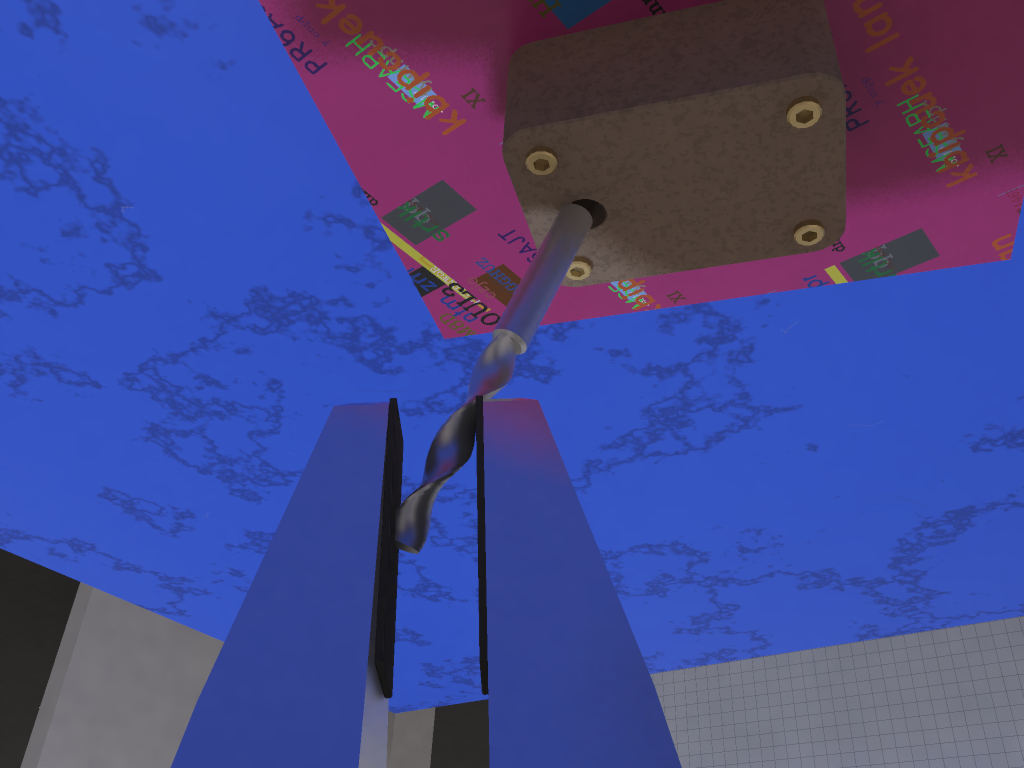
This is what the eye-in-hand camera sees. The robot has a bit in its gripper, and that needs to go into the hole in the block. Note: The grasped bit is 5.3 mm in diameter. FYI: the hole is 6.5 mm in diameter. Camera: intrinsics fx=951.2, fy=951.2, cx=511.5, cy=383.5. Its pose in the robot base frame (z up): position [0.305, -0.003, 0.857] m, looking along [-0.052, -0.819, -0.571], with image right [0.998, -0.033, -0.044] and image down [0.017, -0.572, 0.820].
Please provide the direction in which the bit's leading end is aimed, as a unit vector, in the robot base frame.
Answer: [0.36, 0.01, -0.93]

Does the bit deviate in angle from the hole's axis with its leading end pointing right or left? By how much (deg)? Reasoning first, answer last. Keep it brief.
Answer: Leading end at (577, 214)
50 mm back along its center line: (430, 487)
If it were straight, that would be at (575, 512)
The difference has a component of 146.1 px left
At about 8.17 px/mm, that's 146.1 / 8.17 = 17.9 mm
Its rear end leans asin(17.9 / 50) = 21° that way, so its leading end points right
Final answer: Right, 21 deg

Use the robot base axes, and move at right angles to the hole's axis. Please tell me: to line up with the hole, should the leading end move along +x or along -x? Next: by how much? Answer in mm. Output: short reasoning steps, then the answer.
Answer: Move right ≈ 1.1 mm, along [1.00, 0.02, 0.00]
Move to the far side ≈ 1.1 mm, along [0.02, -1.00, 0.00]
x: 1.1 × 1.0 + 1.1 × 0.02 = 1.1 mm
Final answer: +x, 1.1 mm

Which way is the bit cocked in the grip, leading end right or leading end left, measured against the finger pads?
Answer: Right

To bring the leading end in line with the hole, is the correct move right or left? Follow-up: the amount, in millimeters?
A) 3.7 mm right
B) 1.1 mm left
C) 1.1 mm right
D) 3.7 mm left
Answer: C

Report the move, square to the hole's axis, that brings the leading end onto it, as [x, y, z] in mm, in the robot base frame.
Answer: [1.1, -1.1, 0.0]

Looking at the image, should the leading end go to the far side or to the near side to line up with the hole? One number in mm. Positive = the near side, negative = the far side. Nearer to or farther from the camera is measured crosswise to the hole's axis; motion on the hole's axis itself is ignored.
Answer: -1.1

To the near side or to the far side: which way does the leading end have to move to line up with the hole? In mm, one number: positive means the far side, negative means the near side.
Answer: 1.1

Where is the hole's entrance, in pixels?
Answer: (584, 215)

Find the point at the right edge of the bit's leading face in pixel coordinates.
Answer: (590, 218)

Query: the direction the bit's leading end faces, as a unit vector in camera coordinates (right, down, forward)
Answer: [0.40, -0.76, 0.51]

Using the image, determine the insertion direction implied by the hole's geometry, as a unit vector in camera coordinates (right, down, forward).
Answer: [0.04, -0.82, 0.57]

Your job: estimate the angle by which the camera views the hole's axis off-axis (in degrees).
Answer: 45 deg

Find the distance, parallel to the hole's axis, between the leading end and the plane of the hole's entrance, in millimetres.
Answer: 0.9 mm

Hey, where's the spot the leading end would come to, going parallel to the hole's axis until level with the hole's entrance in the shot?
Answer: (577, 210)
